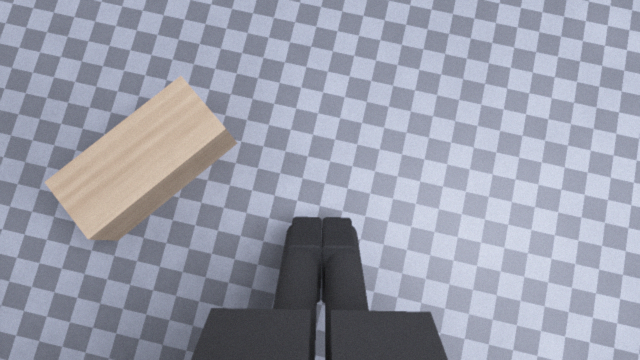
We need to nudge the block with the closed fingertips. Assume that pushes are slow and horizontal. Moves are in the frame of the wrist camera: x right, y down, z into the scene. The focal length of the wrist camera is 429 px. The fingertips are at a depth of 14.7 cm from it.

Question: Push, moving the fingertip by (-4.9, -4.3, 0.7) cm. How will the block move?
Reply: It slides, and turns counterclockwise by about 45° (seen from above).

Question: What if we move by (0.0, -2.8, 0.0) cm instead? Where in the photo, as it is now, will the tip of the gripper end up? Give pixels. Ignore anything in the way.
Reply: (321, 160)

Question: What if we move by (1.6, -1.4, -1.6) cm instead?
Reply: (374, 205)
